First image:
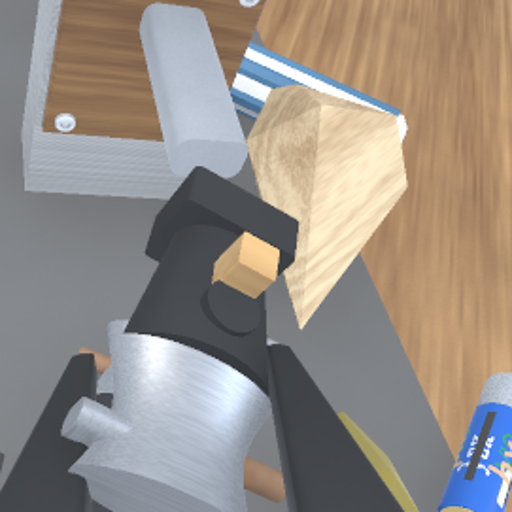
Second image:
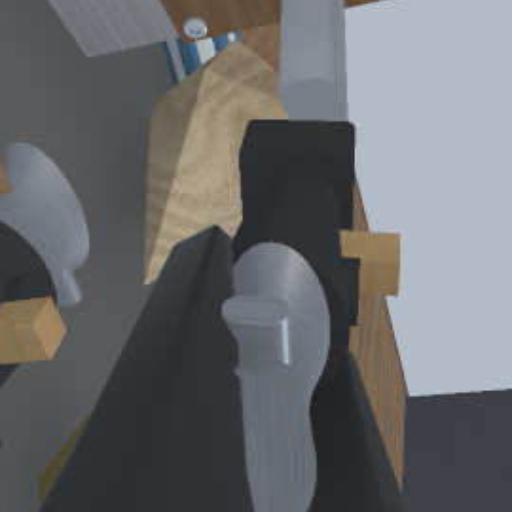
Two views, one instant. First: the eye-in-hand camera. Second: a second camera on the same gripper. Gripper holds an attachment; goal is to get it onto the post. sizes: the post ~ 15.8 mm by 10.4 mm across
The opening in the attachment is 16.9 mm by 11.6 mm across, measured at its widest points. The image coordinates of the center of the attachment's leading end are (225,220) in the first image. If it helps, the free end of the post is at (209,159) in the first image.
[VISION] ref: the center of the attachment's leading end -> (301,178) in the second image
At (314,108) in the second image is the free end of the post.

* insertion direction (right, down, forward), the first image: [-0.14, -0.79, 0.60]
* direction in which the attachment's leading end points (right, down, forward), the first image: [0.22, -0.72, 0.66]
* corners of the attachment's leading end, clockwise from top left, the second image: (247,117), (355,120), (353,234), (253,229)
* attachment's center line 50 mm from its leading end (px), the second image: (265,389)
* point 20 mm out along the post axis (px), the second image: (314,198)
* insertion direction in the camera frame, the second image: [0.06, -0.82, 0.58]
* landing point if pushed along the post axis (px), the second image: (302,115)
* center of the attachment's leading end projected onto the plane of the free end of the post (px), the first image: (211,168)
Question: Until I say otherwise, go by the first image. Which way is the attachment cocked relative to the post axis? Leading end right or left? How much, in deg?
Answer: right, 19°
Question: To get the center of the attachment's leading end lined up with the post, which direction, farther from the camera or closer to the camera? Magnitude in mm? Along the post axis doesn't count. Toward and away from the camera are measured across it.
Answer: closer, 3 mm
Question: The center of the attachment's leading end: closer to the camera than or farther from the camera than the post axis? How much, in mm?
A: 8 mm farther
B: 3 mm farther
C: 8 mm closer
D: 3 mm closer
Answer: B
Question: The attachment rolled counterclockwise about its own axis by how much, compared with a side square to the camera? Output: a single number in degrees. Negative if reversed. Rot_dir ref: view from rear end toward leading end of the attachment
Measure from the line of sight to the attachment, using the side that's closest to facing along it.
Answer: -23
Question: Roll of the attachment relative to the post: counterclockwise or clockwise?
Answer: clockwise
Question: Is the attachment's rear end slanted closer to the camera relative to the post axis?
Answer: yes
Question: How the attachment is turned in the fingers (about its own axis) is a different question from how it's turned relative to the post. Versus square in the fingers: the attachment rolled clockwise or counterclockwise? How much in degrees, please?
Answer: clockwise, 31°
